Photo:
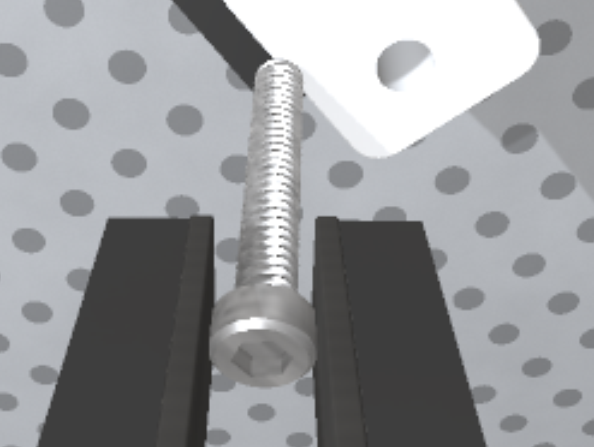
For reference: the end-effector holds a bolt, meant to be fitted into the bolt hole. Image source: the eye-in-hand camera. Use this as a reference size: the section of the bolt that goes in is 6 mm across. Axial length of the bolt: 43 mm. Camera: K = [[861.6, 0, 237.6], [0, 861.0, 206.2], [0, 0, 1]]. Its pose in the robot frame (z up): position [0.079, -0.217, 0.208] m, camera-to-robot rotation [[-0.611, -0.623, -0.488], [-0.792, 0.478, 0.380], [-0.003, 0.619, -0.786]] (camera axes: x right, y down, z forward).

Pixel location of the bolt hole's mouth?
(405, 66)
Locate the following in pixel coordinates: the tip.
(279, 78)
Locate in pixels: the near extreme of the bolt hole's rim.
(402, 39)
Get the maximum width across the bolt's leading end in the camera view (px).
47 px
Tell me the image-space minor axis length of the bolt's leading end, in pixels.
39 px
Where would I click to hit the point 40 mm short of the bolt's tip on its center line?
(263, 335)
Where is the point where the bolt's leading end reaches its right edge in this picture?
(302, 75)
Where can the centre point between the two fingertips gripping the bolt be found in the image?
(263, 272)
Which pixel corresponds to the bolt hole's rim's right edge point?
(435, 61)
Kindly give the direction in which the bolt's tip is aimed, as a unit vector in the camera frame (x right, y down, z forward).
[0.07, -0.67, 0.74]
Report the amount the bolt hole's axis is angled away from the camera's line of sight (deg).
29°
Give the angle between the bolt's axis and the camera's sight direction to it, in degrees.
34°
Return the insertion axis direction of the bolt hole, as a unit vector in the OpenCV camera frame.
[0.03, -0.60, 0.80]
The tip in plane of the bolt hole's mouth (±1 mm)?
Yes
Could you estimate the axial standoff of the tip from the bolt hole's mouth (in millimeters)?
0.8 mm
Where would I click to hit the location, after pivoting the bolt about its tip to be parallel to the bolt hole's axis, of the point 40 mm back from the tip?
(282, 303)
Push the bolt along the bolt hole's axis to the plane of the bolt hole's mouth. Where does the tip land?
(279, 74)
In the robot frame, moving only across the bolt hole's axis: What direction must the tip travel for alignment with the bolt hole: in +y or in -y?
-y
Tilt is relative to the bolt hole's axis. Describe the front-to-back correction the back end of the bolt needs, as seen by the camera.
Leaning toward the camera
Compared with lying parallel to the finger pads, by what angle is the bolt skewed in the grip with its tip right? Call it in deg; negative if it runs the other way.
2
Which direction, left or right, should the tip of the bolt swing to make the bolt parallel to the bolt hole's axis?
Left
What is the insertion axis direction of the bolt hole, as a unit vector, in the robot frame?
[-0.04, -0.01, -1.00]
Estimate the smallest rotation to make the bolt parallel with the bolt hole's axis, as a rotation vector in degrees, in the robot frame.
[5, 3, 0]
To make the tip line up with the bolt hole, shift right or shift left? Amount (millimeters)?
Right, 15.2 mm
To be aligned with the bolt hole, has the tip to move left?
No
